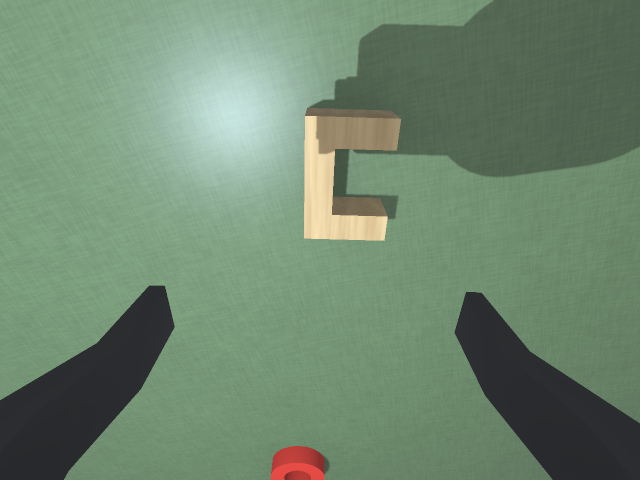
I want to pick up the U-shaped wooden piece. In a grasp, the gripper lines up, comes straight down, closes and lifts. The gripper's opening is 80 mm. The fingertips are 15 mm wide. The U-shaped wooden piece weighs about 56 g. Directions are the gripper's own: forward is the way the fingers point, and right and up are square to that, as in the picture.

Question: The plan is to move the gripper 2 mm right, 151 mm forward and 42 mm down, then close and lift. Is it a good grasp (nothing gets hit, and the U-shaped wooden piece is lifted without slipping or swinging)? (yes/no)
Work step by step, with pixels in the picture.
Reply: Open fingertips: (264, 217) and (374, 220)
Their height above the table: 14 mm
Way in: a finger hits the U-shaped wooden piece at (385, 222).
Answer: no

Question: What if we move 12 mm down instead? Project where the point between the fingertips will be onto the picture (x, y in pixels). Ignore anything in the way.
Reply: (314, 342)

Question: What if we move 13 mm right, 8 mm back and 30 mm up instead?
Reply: (378, 224)

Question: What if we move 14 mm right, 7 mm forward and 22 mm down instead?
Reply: (359, 349)

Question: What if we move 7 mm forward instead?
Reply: (315, 293)

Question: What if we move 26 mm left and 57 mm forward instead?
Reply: (254, 220)

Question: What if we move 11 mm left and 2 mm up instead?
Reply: (276, 303)

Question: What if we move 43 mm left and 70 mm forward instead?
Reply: (223, 207)

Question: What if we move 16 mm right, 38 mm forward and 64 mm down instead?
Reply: (349, 365)
